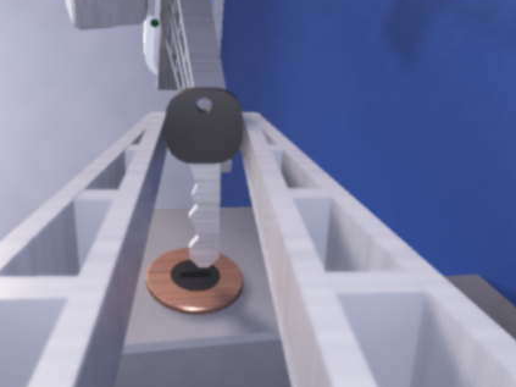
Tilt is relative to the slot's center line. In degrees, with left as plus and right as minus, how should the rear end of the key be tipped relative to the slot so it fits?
-5°
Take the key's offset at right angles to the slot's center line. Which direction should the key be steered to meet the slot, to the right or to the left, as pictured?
It should be steered to the left.
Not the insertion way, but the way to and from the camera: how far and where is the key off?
1.4 mm too close to the camera
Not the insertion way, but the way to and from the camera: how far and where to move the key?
1.4 mm farther from the camera
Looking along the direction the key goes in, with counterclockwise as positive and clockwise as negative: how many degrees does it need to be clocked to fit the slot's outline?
10°
